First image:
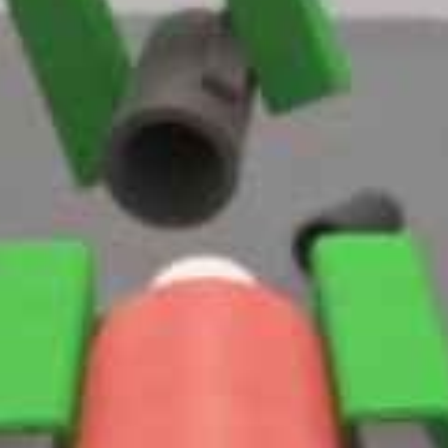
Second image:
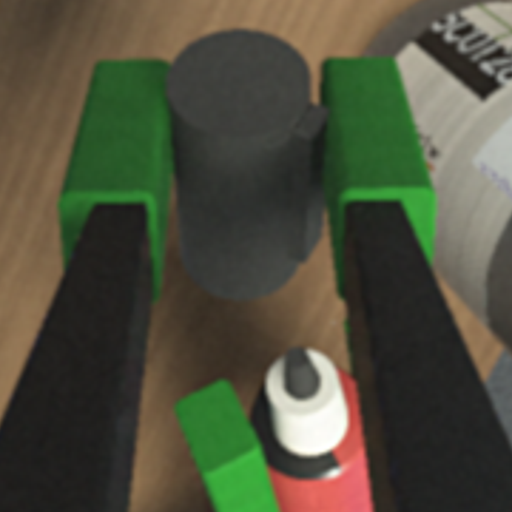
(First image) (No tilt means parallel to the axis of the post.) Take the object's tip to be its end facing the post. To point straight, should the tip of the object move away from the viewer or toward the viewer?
toward
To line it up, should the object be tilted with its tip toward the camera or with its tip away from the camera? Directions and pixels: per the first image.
Tilt it 3° with its tip toward the camera.
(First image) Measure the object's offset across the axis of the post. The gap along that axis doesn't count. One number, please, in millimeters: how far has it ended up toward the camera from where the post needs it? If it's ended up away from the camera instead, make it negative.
-1.9 mm
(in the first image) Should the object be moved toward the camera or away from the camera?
toward the camera
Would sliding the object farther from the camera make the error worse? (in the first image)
Yes
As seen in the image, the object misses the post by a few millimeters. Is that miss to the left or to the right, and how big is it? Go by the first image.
To the left, 3.5 mm
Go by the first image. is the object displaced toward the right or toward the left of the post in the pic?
toward the left
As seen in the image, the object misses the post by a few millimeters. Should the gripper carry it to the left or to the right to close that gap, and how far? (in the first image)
To the right, 3.5 mm
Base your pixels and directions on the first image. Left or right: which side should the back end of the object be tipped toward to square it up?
Left
